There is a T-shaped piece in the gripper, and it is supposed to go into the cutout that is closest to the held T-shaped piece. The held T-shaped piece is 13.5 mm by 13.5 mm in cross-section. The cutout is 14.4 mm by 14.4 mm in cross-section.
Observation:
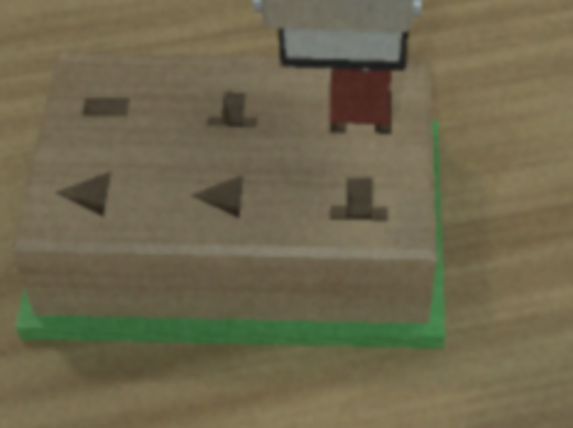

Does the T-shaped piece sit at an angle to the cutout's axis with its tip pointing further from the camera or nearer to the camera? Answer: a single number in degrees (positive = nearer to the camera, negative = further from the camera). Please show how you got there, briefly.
If it were straight, the T-shaped piece would be seen about 48° from end-on
It's seen about 53° from end-on
Its back end leans 53 - 48 = 5° further from the camera, so its tip points nearer to the camera
Answer: 5
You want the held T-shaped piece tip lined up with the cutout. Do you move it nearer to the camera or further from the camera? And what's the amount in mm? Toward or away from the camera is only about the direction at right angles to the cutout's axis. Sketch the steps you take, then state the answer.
Tip at (360, 106), cutout at (359, 198)
Gap along the axis ≈ 23.8 mm
Pushed straight in, it lands at (358, 179)
Its miss has a component of 19.0 px further from the camera
Scale that way ≈ 2.96 px/mm
Offset = 19.0 / 2.96 = 6.4 mm
Answer: 6.4 mm nearer
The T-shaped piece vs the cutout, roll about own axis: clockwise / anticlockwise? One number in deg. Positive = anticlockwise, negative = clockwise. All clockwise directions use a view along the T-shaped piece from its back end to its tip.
-3
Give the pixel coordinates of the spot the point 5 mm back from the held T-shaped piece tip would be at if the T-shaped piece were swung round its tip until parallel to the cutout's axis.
(361, 89)
